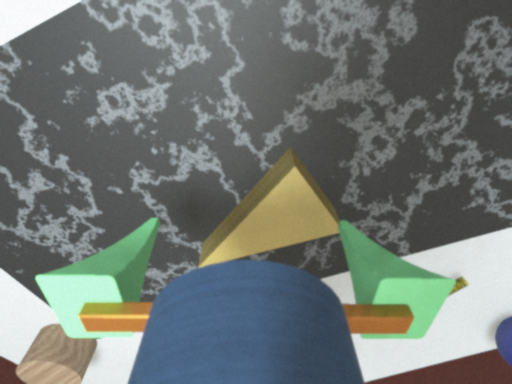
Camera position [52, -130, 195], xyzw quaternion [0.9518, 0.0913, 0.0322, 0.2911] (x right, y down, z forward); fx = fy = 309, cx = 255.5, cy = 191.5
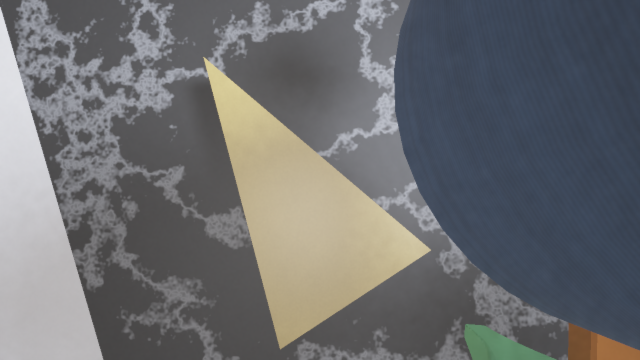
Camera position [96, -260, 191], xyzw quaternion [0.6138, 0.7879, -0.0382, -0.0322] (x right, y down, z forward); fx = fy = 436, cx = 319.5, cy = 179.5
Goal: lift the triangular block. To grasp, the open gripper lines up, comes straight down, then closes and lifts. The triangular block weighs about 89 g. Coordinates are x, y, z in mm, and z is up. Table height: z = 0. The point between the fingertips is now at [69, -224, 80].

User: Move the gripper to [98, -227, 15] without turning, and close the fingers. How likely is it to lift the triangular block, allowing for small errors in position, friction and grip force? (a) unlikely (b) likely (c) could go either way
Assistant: c

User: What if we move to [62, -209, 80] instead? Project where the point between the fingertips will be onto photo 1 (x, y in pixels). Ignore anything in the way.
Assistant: [241, 196]

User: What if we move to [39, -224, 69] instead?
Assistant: [192, 200]

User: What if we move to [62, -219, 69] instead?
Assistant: [239, 199]

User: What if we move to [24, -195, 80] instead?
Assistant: [155, 155]
